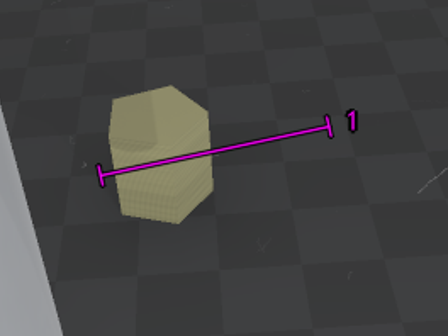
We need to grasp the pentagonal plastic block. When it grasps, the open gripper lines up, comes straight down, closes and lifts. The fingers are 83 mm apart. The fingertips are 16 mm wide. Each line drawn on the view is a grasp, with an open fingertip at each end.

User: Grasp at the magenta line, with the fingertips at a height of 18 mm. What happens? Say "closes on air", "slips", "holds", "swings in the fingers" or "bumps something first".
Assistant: holds
